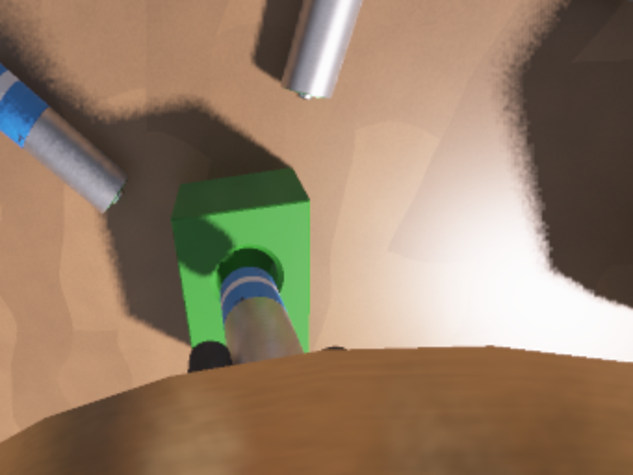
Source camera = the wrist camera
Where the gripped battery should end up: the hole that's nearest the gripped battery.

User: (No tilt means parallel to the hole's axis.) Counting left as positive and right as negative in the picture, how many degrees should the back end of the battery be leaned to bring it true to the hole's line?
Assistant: 3°

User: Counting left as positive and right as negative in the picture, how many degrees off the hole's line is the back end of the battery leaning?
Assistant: -3°

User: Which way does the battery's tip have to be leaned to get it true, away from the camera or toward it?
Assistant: Toward

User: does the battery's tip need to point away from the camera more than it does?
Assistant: no

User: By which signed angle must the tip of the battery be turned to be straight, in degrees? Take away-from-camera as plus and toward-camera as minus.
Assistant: -4°

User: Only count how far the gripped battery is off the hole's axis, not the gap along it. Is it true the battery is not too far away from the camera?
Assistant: Yes

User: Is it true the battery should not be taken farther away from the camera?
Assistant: No
